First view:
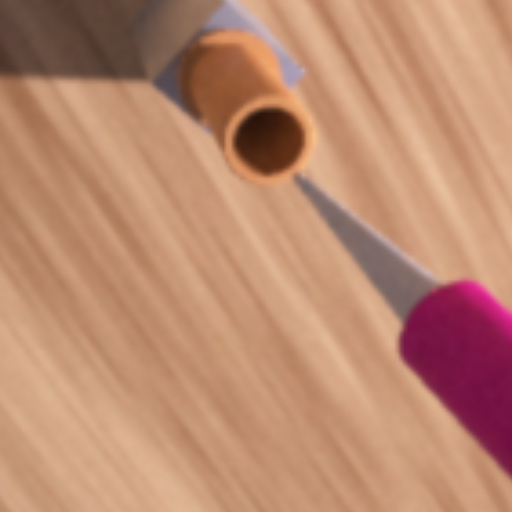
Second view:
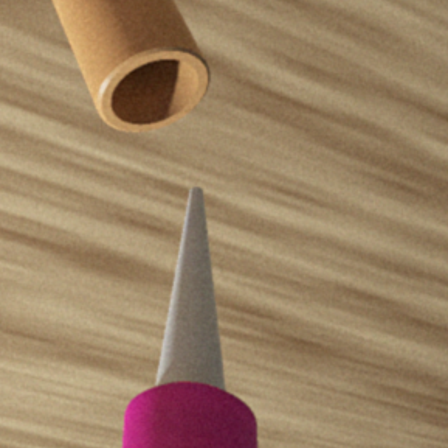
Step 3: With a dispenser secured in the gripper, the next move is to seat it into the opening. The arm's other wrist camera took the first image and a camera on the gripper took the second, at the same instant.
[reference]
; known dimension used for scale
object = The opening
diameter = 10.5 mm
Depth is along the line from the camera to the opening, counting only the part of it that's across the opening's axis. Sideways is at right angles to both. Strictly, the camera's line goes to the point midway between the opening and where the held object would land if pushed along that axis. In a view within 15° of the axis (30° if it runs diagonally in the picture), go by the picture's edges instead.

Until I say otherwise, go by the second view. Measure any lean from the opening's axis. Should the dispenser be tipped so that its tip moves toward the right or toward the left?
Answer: Its tip should move toward the left.

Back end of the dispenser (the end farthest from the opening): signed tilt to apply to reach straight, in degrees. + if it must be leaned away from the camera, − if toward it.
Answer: 12°
